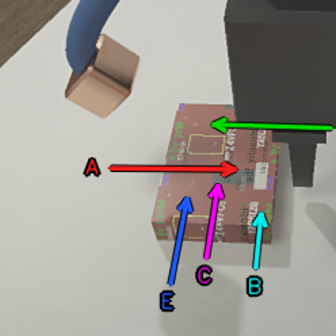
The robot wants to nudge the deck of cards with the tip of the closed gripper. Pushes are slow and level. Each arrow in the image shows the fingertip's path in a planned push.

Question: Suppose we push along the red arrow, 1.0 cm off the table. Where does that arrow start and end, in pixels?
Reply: From (111, 168) to (234, 169)

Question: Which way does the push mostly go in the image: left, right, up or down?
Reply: right

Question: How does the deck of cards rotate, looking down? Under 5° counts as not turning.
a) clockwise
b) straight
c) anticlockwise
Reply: b
